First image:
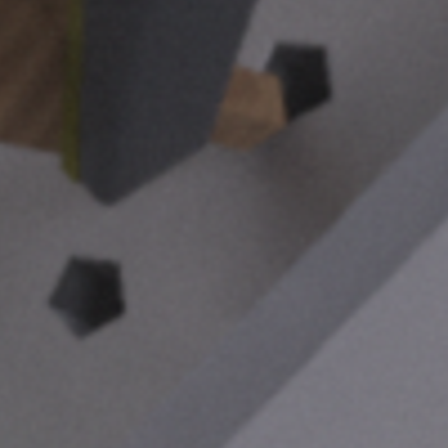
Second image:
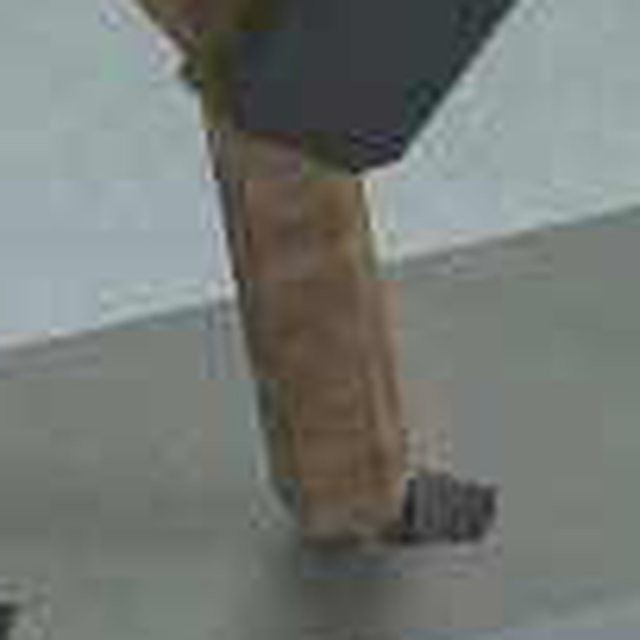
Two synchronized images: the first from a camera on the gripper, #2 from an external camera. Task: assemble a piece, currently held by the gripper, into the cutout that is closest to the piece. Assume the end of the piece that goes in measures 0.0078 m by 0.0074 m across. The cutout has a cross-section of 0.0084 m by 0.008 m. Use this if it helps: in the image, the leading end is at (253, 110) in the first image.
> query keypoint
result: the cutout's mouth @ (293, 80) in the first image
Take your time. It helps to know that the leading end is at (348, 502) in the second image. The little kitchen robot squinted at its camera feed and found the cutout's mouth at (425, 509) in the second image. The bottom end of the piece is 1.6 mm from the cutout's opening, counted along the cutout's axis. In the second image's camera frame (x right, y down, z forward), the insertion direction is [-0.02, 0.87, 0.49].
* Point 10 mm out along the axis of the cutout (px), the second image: (427, 355)
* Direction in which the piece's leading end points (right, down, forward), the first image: [0.54, -0.07, 0.84]
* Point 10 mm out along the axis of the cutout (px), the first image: (259, 48)
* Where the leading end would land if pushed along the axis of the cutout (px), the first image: (258, 114)
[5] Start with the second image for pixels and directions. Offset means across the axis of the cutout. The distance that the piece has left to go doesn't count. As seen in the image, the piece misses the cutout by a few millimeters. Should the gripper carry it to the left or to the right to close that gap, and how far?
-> To the right, 4.3 mm
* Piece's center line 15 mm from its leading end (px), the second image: (308, 286)
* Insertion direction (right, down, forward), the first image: [0.45, 0.08, 0.89]
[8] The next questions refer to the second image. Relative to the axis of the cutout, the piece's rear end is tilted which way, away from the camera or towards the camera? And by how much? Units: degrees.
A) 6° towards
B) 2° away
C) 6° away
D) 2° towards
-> A
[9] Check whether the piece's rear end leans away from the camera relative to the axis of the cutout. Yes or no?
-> No
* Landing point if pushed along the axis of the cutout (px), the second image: (348, 526)
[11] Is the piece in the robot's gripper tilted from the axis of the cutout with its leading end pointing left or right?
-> Right
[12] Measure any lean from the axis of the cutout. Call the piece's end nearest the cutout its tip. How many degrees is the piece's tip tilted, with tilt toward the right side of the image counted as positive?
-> 9°
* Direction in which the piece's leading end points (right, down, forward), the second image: [0.13, 0.80, 0.58]
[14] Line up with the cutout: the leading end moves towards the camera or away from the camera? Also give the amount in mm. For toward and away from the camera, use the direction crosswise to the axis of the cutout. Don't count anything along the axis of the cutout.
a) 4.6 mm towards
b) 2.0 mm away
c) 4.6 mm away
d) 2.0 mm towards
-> b
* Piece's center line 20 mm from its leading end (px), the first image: (155, 82)
